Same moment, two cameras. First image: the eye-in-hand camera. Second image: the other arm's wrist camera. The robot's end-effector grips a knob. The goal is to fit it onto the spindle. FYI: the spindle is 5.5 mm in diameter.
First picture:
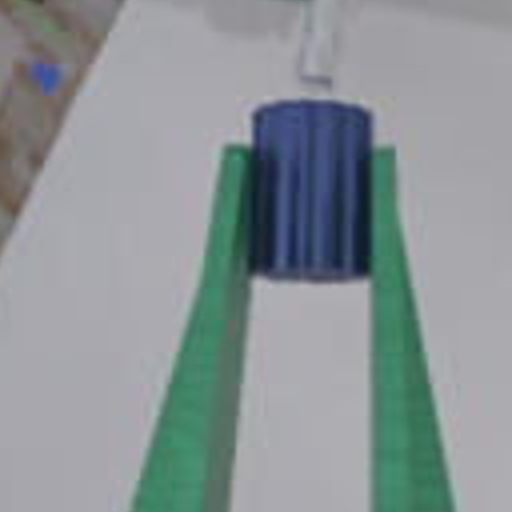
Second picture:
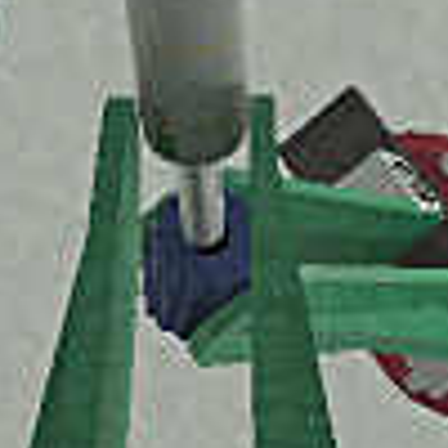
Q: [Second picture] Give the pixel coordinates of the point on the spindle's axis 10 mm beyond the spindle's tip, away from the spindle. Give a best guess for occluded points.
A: (205, 265)
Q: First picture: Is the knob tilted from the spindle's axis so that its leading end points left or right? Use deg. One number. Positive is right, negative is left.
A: -9
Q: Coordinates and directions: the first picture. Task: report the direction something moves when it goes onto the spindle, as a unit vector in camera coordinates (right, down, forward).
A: [0.17, -0.92, 0.35]
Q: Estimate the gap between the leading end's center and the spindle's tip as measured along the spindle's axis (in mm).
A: 4.1 mm
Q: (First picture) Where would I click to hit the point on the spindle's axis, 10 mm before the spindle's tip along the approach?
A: (300, 161)
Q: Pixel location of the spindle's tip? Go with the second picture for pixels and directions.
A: (203, 229)
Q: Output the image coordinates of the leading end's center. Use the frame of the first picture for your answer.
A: (313, 114)
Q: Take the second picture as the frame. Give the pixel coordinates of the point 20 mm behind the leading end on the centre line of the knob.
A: (192, 292)
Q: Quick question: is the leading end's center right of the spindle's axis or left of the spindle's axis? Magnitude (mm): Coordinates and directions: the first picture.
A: Right, 0.5 mm
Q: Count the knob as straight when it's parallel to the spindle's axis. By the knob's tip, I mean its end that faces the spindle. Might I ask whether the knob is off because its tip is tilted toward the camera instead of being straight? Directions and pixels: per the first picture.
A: Yes
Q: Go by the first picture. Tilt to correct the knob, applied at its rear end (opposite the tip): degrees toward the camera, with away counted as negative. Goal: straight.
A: 4°
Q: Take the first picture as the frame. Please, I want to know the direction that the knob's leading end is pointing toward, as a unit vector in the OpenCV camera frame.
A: [0.01, -0.96, 0.27]
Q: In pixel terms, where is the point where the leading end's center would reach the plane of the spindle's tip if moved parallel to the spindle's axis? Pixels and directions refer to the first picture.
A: (319, 84)
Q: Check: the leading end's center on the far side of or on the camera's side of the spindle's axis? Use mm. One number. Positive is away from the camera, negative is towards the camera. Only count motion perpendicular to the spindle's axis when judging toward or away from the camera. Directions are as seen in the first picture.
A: -1.4
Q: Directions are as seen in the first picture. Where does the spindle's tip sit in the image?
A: (314, 87)
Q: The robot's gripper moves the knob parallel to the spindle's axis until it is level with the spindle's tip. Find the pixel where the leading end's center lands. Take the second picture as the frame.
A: (208, 220)
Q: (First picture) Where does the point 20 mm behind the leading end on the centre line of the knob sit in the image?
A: (310, 274)
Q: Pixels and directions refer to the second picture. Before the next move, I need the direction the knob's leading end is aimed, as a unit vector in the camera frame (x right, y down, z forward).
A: [0.16, -0.53, -0.83]
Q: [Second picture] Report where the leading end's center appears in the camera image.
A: (209, 236)
